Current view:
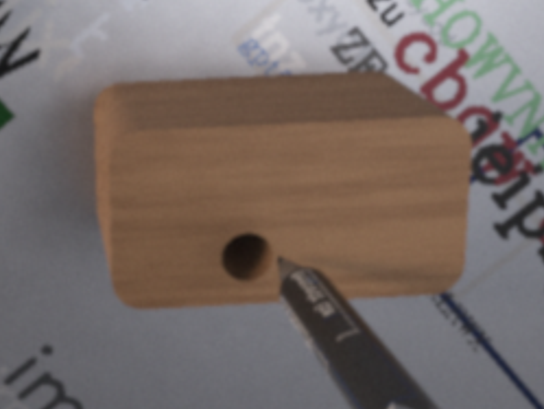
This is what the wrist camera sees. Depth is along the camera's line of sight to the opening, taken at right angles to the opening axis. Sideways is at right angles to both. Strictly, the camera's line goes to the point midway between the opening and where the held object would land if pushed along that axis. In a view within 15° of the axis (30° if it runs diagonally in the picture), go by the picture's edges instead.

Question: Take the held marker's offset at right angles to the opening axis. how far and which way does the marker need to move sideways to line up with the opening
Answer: 6.2 mm left
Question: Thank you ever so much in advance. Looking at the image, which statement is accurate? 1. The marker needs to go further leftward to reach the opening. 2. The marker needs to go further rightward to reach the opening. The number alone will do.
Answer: 1
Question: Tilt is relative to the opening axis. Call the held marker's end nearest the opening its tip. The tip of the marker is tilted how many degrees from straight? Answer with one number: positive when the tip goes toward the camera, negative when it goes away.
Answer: -5.6°
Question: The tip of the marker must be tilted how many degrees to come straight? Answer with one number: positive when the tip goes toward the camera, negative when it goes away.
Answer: +5.6°
